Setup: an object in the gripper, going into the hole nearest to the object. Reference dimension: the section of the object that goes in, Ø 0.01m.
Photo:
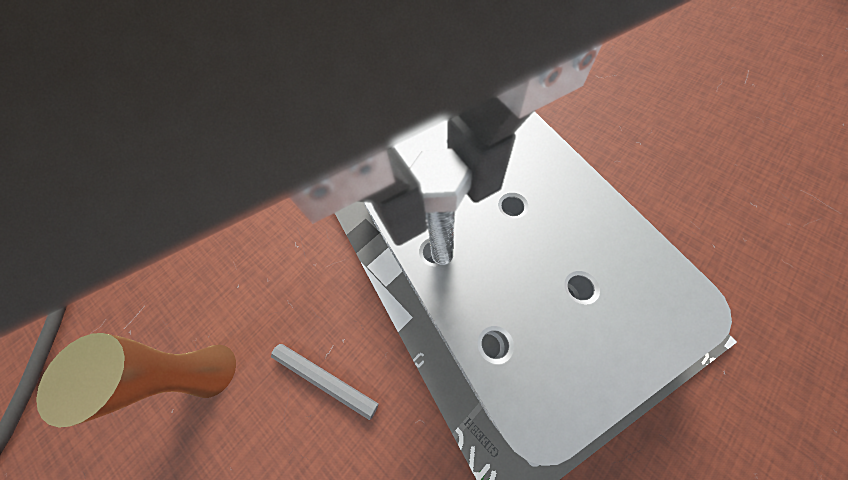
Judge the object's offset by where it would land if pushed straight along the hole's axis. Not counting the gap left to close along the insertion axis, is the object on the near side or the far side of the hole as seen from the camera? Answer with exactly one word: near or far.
near
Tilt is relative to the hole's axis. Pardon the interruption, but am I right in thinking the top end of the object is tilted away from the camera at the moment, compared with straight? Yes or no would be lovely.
Yes
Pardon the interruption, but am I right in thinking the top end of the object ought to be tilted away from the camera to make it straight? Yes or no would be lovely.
No
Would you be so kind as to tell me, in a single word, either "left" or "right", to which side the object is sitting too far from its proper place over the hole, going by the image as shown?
right
